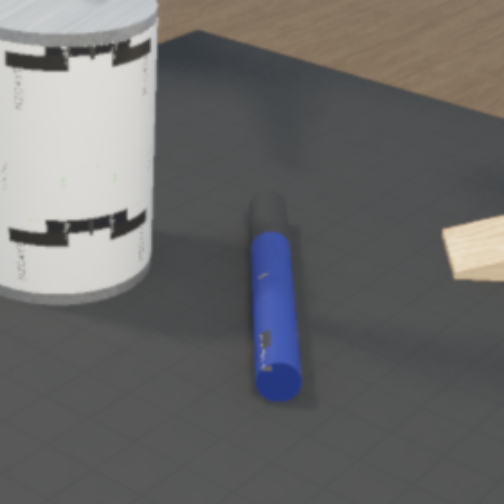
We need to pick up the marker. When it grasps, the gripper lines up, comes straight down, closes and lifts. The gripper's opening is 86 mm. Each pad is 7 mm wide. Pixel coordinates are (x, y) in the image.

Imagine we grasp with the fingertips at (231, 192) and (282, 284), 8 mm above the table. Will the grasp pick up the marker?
No
